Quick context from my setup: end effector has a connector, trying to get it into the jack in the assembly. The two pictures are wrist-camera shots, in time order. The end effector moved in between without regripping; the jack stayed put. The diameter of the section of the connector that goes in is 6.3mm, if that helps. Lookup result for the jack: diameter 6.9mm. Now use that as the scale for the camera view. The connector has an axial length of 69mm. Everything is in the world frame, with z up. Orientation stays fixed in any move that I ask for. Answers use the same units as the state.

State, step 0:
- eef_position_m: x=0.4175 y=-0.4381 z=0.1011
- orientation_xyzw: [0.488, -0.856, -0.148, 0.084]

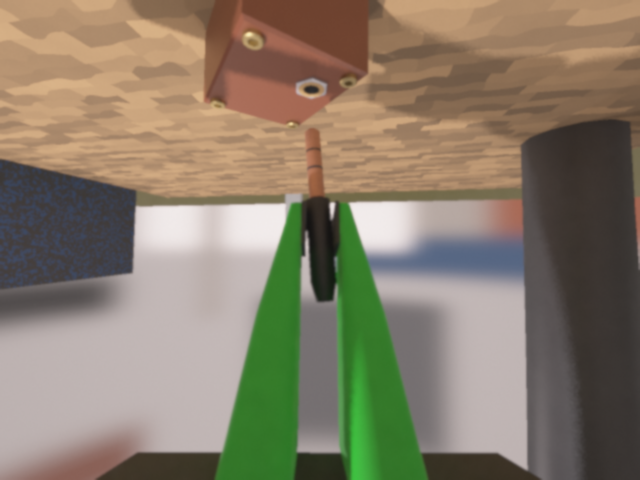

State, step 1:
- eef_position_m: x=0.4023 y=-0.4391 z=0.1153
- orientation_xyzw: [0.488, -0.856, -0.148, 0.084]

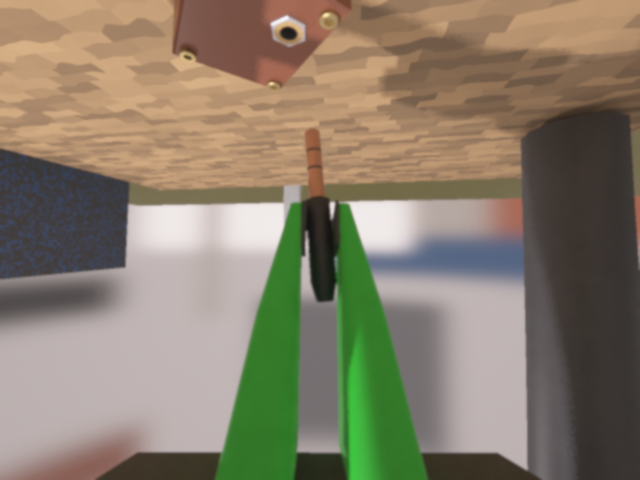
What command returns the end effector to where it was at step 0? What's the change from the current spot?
x=0.0152 y=0.0010 z=-0.0142

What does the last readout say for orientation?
[0.488, -0.856, -0.148, 0.084]

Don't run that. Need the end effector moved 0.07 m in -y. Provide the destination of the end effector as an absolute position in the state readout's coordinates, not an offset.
x=0.4023 y=-0.5091 z=0.1153
